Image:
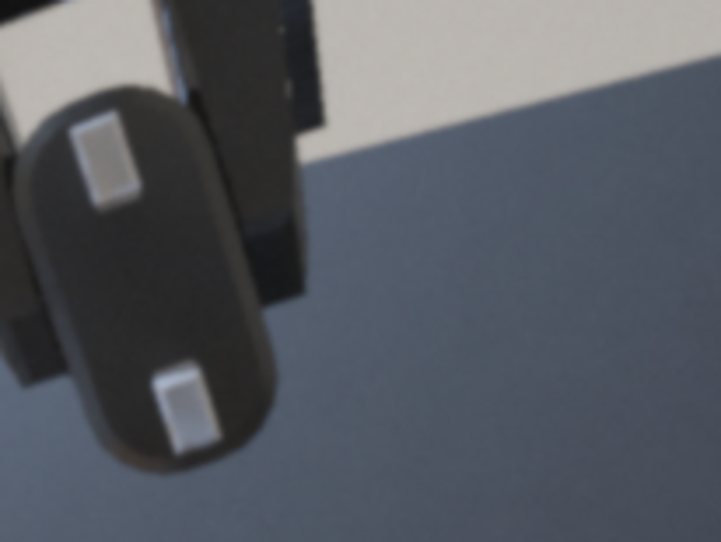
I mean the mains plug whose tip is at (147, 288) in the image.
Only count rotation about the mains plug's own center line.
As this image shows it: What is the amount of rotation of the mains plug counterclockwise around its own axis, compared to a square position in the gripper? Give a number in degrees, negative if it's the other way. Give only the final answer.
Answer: 2
